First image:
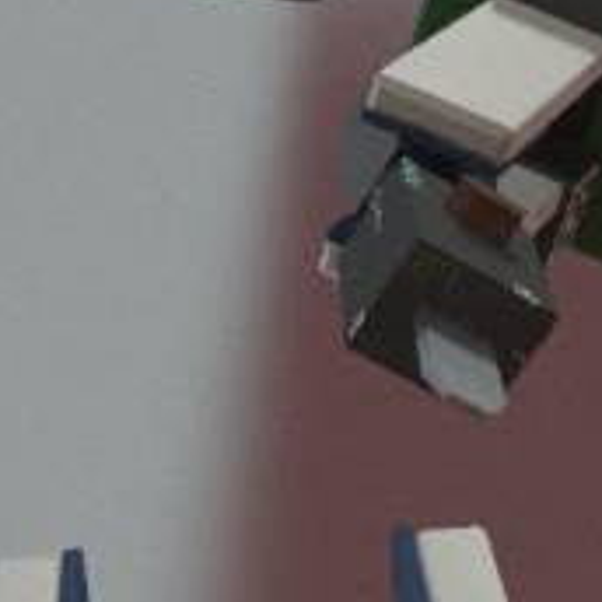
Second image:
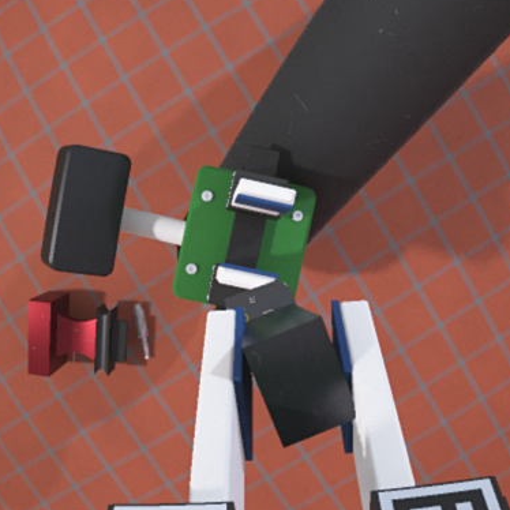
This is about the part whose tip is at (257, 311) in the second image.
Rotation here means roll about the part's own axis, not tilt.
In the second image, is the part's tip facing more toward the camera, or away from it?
Away
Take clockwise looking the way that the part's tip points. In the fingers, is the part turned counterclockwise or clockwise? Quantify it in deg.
17 deg counterclockwise
